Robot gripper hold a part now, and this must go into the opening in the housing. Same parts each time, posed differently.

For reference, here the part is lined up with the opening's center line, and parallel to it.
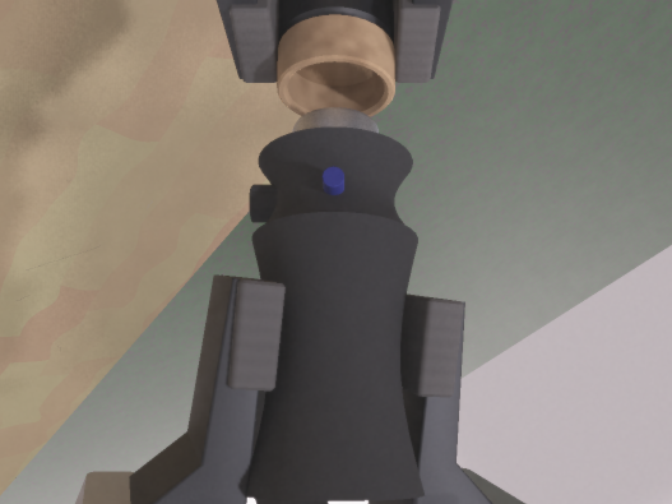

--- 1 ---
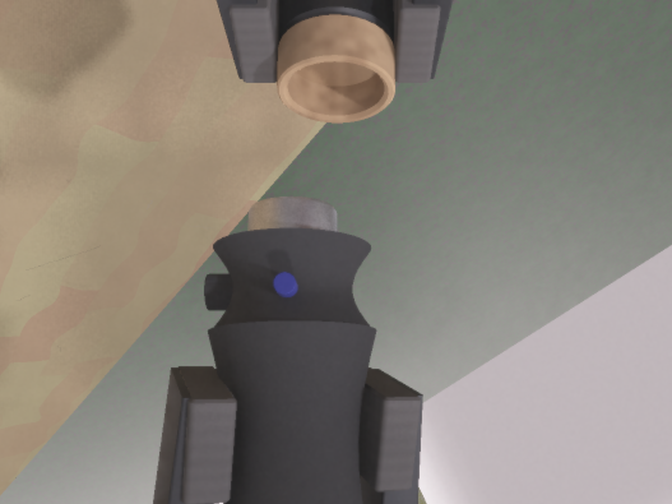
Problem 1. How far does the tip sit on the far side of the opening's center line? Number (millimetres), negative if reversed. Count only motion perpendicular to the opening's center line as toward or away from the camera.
1
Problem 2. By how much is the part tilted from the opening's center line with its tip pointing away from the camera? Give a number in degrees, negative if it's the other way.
-4
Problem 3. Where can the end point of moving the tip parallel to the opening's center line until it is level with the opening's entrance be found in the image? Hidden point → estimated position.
(295, 96)
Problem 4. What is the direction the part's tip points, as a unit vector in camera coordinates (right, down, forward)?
[-0.02, -0.99, 0.16]

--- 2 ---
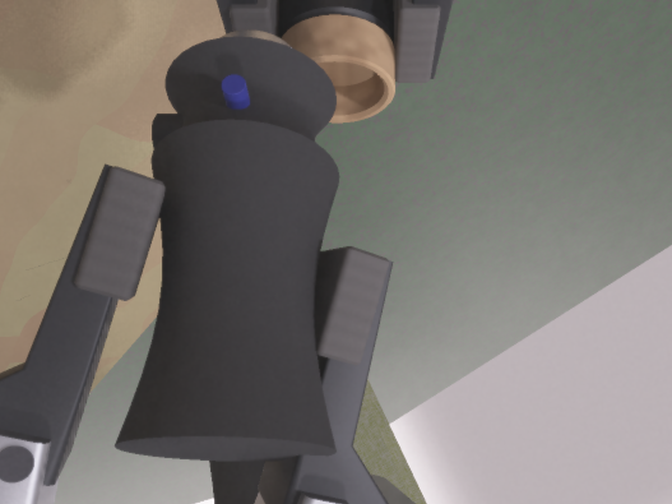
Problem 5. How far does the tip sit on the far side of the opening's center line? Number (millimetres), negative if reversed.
-10
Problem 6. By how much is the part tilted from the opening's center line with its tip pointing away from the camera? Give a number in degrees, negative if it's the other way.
6
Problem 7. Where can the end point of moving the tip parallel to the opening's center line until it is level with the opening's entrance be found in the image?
(255, 58)
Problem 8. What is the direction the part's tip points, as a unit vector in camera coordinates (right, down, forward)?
[0.00, -0.94, 0.33]

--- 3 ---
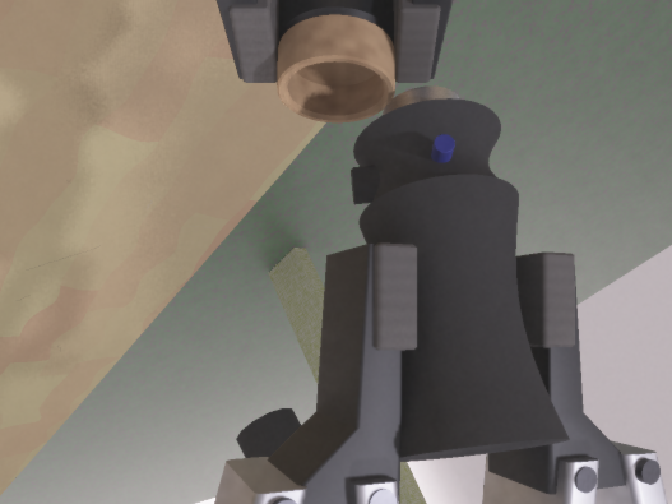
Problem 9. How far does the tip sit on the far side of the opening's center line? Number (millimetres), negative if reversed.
5
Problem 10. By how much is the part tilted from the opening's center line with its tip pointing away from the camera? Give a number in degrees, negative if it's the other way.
3
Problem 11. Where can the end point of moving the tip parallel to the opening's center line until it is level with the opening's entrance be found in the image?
(421, 105)
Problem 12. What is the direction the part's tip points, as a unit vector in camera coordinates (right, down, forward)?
[-0.11, -0.95, 0.29]

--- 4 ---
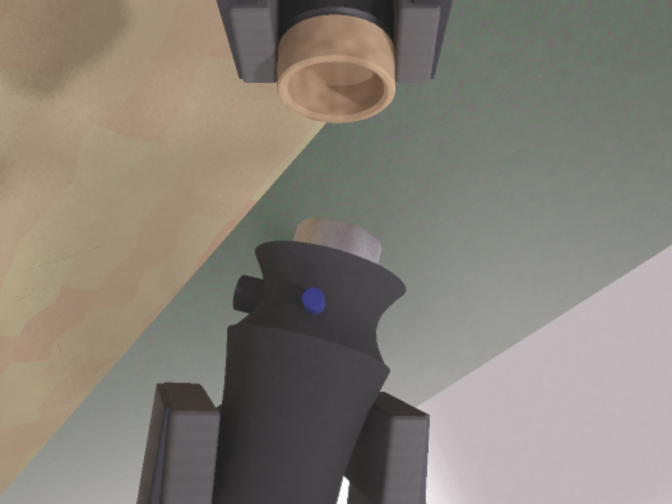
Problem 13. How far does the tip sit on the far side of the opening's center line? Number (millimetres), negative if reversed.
4
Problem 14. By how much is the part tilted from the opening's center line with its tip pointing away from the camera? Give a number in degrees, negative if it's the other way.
1
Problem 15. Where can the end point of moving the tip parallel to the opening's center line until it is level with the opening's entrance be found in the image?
(340, 104)
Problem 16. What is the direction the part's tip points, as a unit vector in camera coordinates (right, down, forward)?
[0.24, -0.94, 0.24]

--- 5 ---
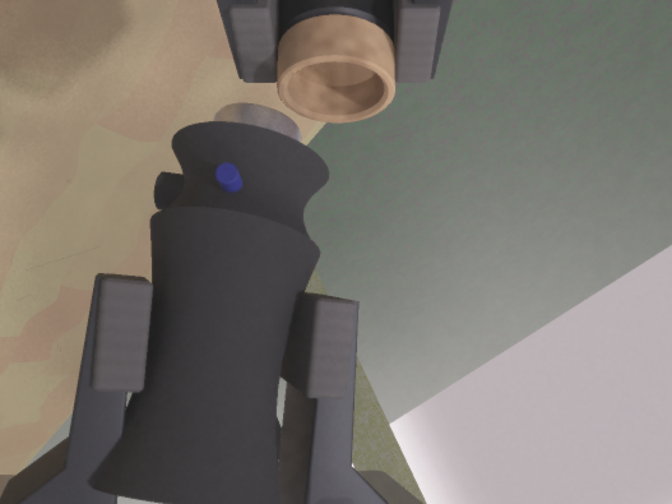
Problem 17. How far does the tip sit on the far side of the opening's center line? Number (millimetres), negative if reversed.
-1
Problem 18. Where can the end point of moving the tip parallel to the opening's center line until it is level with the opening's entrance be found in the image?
(260, 86)
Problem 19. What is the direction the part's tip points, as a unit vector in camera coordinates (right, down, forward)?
[0.14, -0.96, 0.23]

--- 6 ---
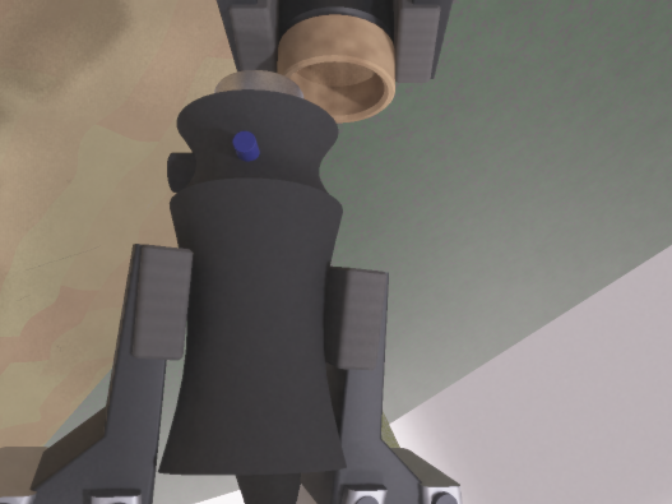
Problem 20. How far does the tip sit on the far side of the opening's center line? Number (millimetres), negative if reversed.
-4
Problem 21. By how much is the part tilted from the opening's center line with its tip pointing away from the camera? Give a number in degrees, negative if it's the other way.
-2
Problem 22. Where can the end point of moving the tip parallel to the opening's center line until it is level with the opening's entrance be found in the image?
(260, 77)
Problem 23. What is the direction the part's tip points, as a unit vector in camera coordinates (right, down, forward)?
[-0.02, -0.98, 0.20]

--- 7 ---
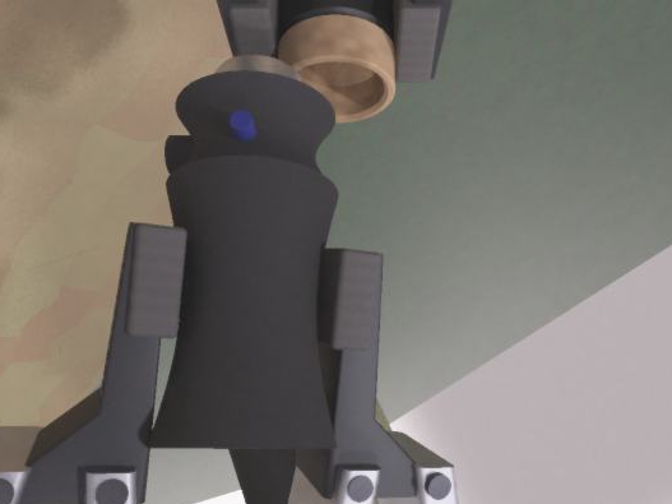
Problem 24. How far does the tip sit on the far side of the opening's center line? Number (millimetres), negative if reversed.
-3
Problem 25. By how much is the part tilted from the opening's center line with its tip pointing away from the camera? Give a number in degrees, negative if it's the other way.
0
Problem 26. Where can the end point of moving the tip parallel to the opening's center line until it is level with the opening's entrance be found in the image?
(258, 79)
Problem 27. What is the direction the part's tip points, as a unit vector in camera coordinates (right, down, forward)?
[0.00, -0.97, 0.23]
